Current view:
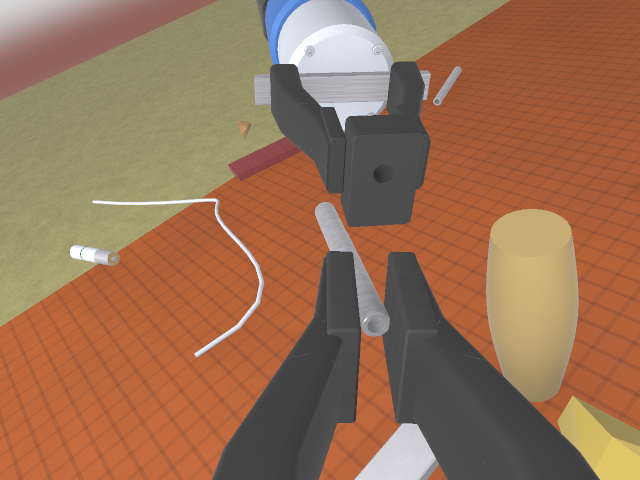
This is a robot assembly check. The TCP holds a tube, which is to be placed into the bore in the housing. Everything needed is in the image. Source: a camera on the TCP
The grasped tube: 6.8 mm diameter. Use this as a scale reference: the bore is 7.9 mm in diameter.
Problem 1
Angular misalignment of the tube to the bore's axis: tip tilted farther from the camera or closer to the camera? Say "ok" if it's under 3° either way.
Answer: farther
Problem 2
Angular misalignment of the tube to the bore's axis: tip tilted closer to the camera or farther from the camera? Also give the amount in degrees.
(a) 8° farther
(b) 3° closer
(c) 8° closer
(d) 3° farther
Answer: a
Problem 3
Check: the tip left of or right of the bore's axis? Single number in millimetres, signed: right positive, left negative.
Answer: -23
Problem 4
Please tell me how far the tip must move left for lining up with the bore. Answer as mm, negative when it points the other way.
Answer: -23
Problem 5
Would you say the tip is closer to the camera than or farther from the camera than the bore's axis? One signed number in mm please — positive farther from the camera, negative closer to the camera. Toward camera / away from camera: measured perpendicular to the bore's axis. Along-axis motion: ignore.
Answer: -8
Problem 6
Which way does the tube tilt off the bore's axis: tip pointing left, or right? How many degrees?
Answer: left, 6°
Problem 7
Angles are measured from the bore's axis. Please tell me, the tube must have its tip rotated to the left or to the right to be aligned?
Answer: To the right.
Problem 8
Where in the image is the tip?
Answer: (324, 211)
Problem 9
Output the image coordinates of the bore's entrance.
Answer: (383, 173)
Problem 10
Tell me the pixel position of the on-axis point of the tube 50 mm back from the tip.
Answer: (364, 298)
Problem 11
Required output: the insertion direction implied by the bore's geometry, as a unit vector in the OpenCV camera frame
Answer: [-0.13, -0.61, 0.78]
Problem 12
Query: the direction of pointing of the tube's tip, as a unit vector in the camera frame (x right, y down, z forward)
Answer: [-0.18, -0.47, 0.86]
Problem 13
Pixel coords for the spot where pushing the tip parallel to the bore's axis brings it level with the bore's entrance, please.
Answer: (316, 177)
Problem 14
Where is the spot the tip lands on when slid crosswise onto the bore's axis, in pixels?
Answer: (398, 206)
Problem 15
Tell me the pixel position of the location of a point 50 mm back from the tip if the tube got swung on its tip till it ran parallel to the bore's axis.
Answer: (353, 324)
